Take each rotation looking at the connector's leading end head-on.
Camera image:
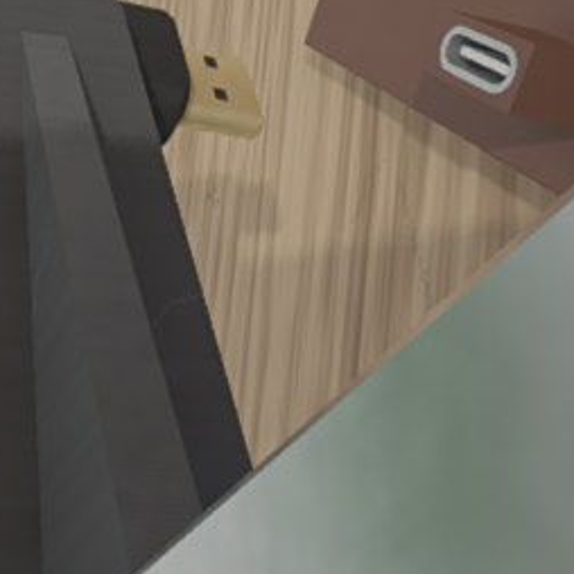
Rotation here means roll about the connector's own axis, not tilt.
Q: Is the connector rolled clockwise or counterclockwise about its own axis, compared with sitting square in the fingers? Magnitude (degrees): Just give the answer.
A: Clockwise, 9°

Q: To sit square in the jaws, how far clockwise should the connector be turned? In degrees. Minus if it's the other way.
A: -9
